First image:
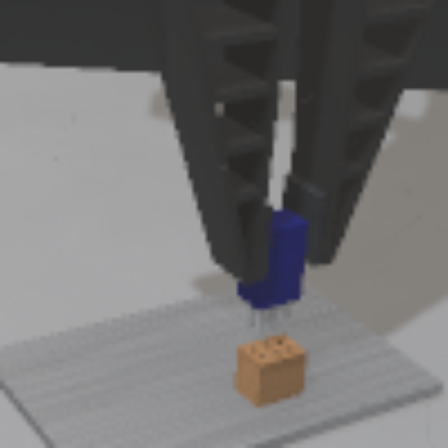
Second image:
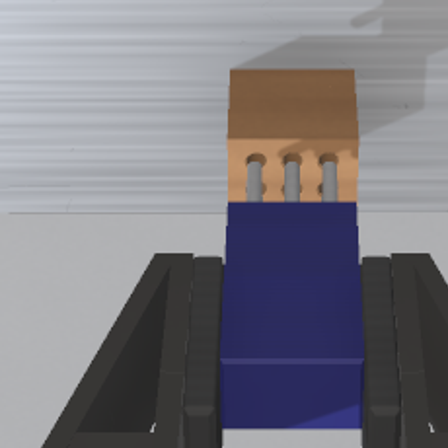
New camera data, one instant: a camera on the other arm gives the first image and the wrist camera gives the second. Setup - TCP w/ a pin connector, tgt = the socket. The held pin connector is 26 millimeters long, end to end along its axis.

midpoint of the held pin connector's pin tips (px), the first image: [266, 326]

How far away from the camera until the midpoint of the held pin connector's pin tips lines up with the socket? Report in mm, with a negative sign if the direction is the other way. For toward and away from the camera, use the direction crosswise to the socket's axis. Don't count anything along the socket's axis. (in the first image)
-2.3

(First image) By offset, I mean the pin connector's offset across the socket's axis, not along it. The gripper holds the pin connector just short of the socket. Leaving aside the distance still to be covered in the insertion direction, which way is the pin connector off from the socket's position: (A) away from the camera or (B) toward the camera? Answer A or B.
A
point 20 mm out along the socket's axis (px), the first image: [280, 270]
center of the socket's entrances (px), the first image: [273, 349]
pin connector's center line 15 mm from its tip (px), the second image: [292, 295]

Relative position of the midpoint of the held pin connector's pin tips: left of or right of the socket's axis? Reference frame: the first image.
left
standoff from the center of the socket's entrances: 4.4 mm
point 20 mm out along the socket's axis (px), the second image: [295, 326]
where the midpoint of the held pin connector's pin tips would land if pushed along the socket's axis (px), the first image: [265, 343]
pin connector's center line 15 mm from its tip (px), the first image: [271, 267]
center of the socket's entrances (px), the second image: [292, 176]
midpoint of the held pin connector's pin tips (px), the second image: [292, 181]
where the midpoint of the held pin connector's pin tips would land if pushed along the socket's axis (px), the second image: [291, 152]
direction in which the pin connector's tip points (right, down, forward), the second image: [0.00, -0.50, 0.87]
